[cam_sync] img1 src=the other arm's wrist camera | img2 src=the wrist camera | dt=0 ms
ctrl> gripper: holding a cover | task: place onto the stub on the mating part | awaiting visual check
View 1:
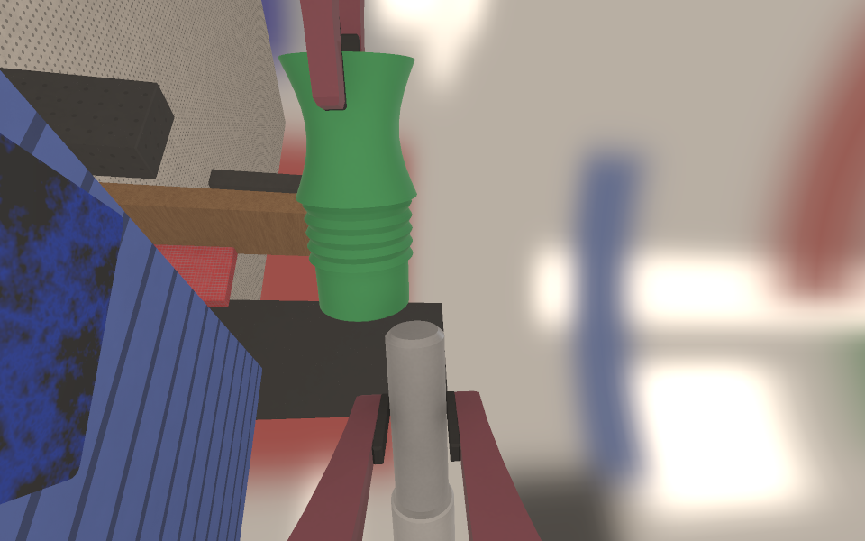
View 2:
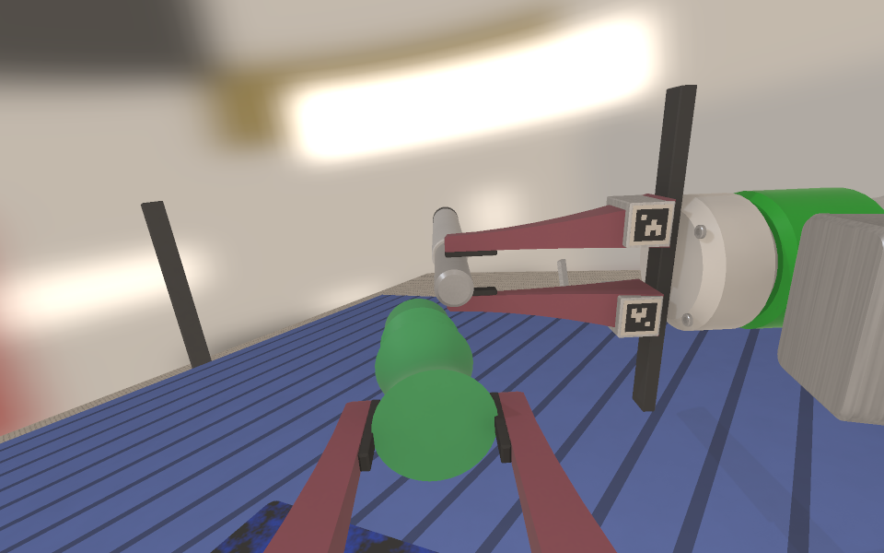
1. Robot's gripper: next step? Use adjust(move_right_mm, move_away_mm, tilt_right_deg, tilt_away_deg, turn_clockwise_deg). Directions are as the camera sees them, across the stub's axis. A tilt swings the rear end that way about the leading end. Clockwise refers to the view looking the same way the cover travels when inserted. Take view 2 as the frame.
adjust(13.1, -14.3, -6, 2, 0)

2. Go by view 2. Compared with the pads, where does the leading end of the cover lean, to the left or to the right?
Left

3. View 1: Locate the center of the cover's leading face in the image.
(365, 300)

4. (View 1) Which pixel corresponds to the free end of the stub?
(414, 329)

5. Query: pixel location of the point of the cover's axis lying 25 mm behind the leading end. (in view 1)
(358, 210)

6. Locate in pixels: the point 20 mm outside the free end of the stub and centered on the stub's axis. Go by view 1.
(410, 248)

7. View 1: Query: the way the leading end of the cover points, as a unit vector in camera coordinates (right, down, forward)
[0.00, 0.93, 0.37]

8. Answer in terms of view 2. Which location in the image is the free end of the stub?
(454, 289)

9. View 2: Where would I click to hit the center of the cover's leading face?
(417, 329)

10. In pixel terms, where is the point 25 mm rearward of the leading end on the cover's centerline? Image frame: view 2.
(423, 361)

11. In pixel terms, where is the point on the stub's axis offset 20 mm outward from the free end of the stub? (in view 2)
(456, 310)

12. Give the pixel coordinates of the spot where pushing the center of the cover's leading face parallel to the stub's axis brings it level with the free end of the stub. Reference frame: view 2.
(418, 326)

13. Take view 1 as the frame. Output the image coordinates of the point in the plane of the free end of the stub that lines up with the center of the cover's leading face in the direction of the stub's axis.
(365, 311)
